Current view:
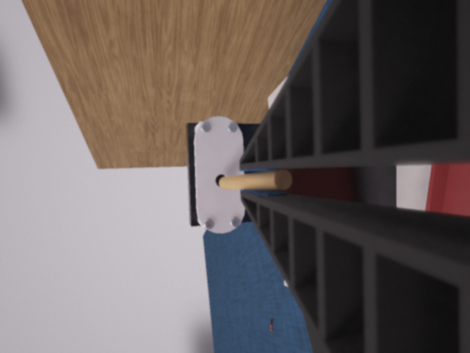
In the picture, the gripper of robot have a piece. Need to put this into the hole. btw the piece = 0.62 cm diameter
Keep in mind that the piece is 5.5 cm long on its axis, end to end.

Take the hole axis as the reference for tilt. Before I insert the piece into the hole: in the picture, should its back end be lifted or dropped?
Dropped

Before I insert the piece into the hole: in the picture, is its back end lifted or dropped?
Lifted

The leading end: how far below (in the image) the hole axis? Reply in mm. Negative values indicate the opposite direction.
1.0

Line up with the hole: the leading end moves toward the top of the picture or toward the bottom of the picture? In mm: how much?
1.0 mm up

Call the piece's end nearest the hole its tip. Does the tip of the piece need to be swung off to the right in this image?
Yes.

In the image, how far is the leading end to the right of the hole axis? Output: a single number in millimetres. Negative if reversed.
0.2

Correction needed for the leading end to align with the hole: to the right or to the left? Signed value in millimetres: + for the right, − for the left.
-0.2
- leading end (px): [225, 183]
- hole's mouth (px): [222, 180]
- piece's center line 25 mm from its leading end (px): [245, 181]
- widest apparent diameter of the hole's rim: 13 px
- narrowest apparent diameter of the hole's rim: 12 px
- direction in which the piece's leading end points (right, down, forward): [-0.35, 0.04, 0.94]

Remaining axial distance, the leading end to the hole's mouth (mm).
Unclear when looking along the axis: probably 0 to 13 mm. A look from the side would help.
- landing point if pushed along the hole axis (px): [222, 182]
